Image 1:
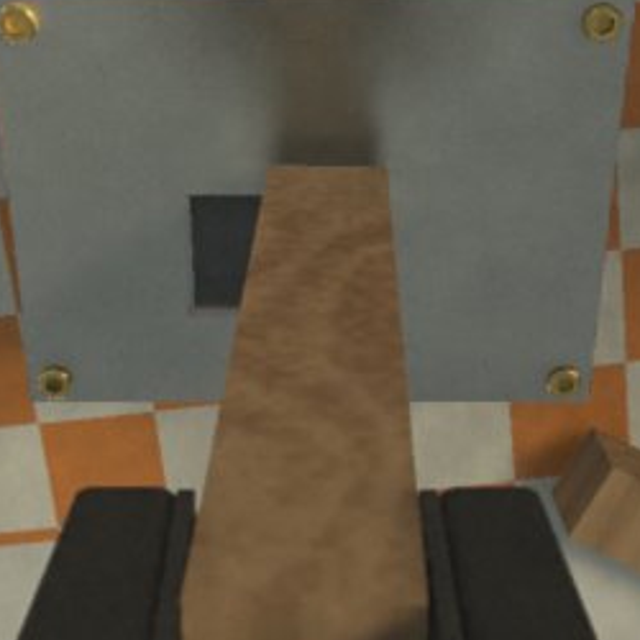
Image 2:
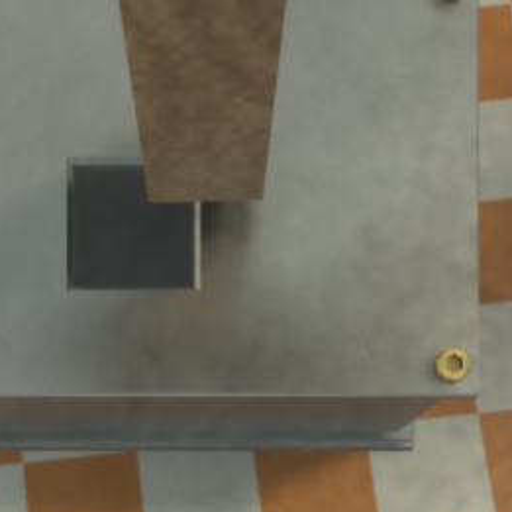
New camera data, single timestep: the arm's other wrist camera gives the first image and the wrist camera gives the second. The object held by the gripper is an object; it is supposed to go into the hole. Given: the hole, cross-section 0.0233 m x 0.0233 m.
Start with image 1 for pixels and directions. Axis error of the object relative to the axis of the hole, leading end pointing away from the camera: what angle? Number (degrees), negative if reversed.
2.7

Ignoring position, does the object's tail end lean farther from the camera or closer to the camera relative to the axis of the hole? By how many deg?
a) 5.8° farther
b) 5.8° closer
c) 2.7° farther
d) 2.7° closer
d

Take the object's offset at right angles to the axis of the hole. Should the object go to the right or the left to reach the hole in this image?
The left

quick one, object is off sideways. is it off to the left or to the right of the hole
to the right

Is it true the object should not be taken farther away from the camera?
No

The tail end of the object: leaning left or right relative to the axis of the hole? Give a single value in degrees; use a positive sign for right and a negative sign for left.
-2.2
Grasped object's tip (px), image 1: (327, 220)
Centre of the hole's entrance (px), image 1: (253, 256)
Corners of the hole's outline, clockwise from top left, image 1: (188, 199), (316, 199), (316, 311), (193, 311)
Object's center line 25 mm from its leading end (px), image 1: (324, 281)
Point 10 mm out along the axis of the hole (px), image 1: (251, 281)
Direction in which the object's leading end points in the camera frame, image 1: [0.04, -0.35, 0.94]
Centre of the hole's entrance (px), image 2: (133, 223)
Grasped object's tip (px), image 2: (205, 146)
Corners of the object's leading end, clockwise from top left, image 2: (149, 92), (262, 89), (262, 200), (148, 202)
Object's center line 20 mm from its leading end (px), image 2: (204, 67)
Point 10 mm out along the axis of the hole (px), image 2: (129, 197)
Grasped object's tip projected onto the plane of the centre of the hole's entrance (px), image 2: (204, 167)
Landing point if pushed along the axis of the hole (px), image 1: (326, 204)

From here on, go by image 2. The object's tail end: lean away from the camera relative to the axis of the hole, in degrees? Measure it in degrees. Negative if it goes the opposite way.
2.9

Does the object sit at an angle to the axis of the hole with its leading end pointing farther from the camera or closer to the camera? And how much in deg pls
2.9° closer

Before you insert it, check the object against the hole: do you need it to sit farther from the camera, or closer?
Closer

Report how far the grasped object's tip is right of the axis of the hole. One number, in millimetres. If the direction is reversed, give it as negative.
14

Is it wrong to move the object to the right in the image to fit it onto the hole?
Yes
